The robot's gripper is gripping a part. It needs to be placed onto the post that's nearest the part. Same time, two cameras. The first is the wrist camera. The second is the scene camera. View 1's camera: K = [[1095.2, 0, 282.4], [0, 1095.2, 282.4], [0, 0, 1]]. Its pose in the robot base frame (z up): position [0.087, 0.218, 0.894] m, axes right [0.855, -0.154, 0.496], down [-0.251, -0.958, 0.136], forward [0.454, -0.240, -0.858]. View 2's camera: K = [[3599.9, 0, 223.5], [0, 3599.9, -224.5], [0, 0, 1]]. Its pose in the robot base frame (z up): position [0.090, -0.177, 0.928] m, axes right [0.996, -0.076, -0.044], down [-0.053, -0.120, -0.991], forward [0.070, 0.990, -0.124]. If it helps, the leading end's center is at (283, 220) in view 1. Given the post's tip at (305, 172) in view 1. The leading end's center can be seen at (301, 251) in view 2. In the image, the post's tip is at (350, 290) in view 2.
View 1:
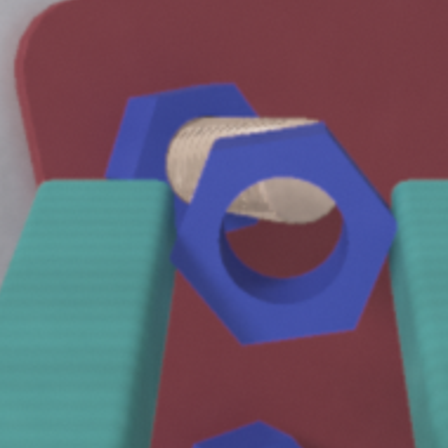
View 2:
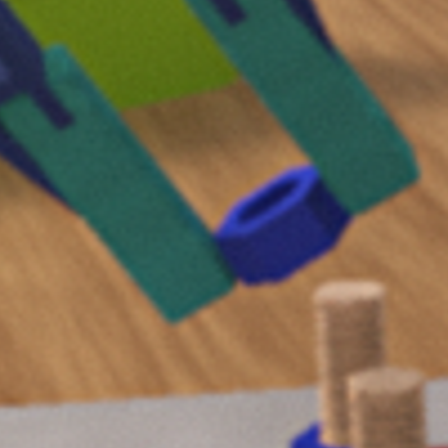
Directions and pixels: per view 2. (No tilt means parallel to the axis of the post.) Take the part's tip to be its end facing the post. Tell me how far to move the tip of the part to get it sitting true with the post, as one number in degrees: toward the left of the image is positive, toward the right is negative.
30.0°

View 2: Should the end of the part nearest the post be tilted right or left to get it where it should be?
left

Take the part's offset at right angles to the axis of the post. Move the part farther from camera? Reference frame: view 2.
Yes

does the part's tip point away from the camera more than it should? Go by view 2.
yes

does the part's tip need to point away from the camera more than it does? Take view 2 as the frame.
no

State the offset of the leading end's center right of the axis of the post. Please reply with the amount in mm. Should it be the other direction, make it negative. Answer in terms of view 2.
-5.1

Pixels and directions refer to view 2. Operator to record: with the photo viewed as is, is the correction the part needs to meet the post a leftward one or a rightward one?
Rightward

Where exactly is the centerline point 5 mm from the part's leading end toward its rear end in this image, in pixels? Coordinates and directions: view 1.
(283, 236)

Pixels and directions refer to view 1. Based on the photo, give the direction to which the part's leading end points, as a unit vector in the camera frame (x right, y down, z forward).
[0.00, -0.26, 0.97]

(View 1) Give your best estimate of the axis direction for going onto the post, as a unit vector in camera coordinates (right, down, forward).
[-0.50, -0.14, 0.86]

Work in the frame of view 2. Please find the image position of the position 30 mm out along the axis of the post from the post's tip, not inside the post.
(338, 21)

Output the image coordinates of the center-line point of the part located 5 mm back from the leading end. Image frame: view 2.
(276, 214)

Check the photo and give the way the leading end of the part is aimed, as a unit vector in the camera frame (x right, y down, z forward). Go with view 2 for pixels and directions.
[0.54, 0.83, 0.16]

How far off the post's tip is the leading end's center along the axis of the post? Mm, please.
5.2 mm

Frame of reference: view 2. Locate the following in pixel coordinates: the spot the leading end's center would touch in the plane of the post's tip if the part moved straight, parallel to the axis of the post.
(303, 298)

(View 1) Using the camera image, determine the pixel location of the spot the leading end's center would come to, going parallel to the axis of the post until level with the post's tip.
(248, 214)

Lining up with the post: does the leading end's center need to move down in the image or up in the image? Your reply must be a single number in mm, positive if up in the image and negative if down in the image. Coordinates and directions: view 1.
3.7

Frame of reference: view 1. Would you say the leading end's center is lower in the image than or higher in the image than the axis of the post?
Lower

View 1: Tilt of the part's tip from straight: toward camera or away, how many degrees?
Away, 28.6°
